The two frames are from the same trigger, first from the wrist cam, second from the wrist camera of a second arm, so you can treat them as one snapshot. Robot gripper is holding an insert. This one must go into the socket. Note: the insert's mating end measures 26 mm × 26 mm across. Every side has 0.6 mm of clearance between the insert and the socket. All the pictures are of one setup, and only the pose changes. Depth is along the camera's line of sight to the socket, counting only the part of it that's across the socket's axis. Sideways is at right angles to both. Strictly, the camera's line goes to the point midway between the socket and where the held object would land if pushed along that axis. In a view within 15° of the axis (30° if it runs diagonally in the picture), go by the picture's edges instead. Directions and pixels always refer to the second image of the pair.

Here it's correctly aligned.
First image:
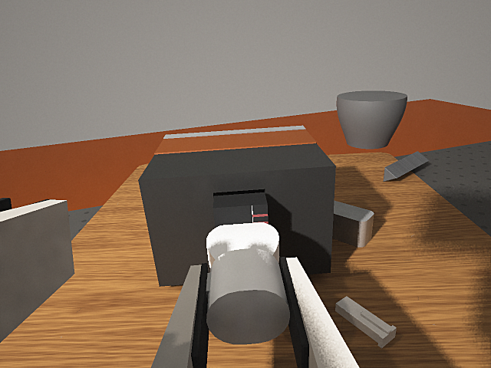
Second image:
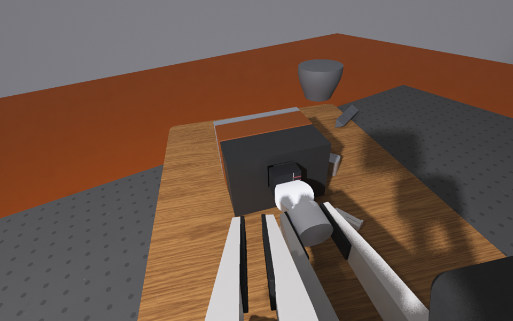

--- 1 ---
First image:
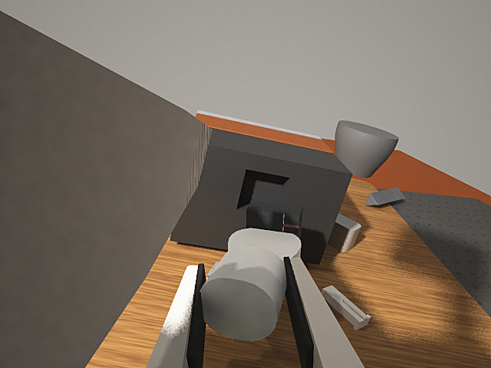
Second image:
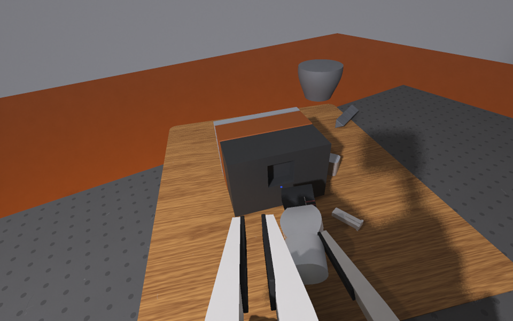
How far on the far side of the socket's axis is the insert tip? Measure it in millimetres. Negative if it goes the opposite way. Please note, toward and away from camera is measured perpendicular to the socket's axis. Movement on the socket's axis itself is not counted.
+5.4
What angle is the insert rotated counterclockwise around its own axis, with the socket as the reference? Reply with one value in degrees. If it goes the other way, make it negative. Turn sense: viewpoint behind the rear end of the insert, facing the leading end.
+12
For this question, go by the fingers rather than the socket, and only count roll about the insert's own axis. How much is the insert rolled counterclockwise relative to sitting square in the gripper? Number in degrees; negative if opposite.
-5
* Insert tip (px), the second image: (299, 196)
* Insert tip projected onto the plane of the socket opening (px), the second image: (286, 175)

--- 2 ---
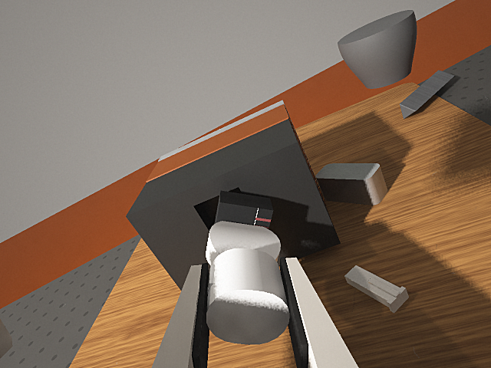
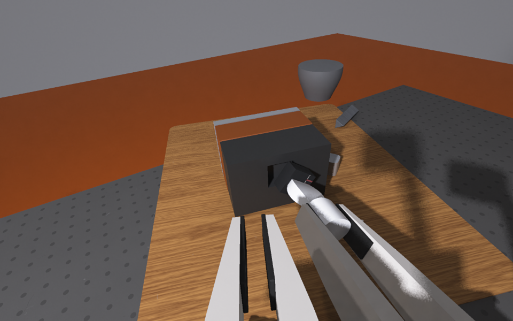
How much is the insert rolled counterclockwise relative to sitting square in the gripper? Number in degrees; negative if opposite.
-14
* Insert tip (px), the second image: (290, 175)
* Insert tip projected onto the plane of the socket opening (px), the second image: (289, 172)

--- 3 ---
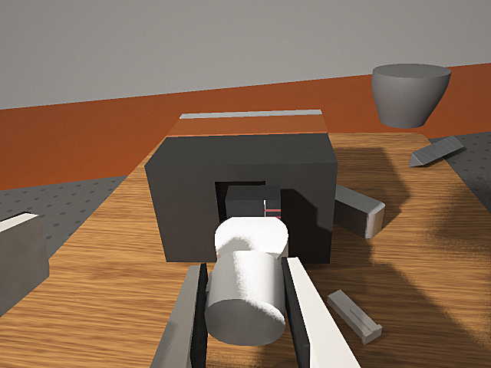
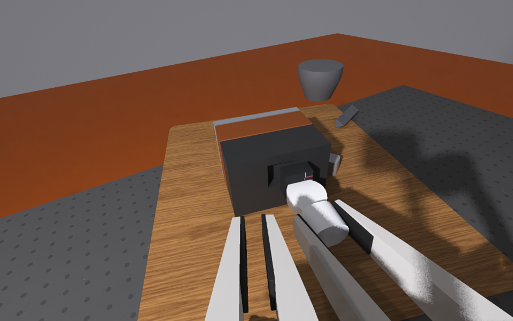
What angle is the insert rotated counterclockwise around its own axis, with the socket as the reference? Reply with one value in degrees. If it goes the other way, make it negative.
0
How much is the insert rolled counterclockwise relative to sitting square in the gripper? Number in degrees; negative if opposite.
0
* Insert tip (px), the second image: (292, 174)
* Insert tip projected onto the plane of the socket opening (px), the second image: (289, 169)
